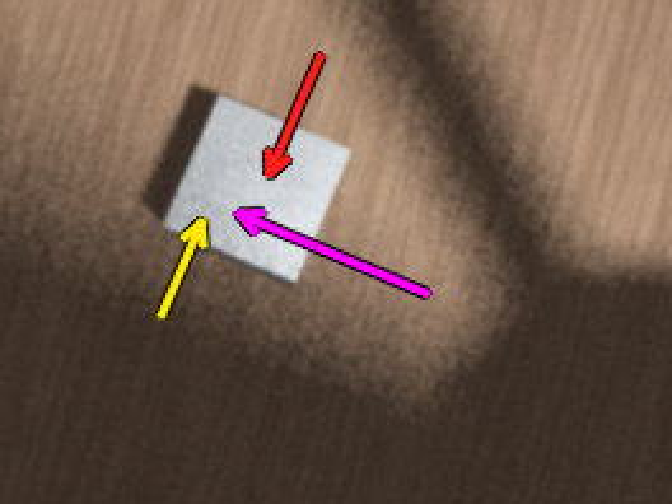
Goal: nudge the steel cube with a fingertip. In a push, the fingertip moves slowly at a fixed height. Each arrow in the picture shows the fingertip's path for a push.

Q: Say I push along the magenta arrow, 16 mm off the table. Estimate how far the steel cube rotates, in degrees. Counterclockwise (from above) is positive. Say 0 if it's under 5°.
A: -40
